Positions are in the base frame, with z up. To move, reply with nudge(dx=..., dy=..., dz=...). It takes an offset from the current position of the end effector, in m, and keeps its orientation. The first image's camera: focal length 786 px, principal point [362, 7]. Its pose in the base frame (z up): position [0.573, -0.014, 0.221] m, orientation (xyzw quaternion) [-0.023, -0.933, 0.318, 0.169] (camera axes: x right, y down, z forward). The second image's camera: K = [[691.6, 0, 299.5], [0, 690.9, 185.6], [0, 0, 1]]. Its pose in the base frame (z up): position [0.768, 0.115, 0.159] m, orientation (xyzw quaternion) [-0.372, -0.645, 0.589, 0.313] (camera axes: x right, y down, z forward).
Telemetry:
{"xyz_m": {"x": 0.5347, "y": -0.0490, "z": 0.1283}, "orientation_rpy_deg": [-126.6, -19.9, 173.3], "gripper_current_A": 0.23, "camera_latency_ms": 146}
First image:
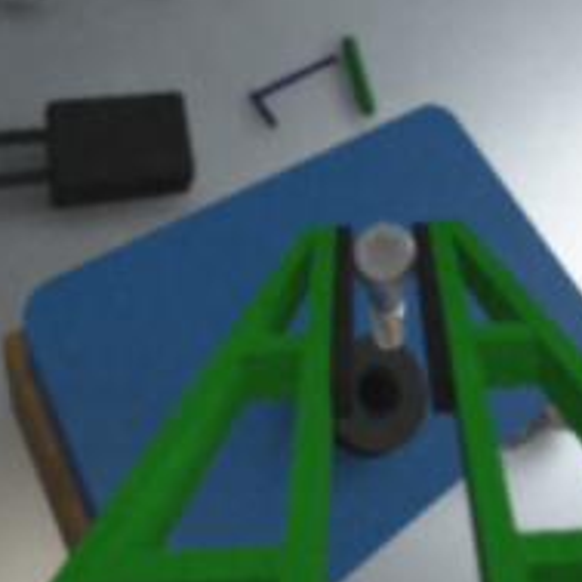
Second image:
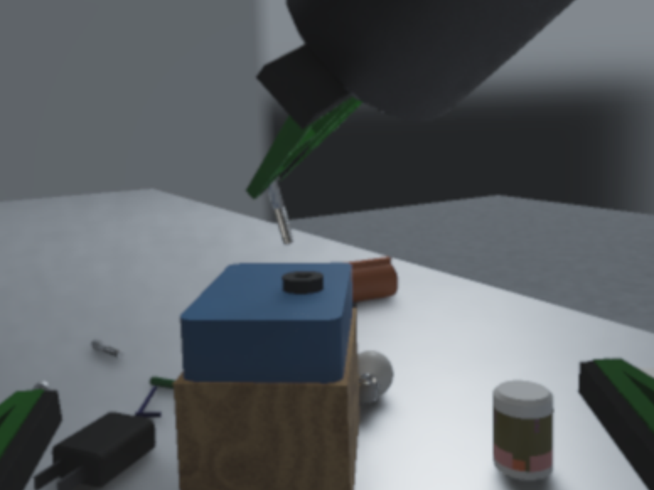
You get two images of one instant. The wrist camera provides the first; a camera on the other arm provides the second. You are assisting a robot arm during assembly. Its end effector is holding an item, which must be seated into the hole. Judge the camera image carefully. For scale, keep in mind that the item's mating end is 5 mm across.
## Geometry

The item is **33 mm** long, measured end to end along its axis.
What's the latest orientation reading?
[-126.6, -19.9, 173.3]
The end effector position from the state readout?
{"x": 0.5347, "y": -0.0490, "z": 0.1283}
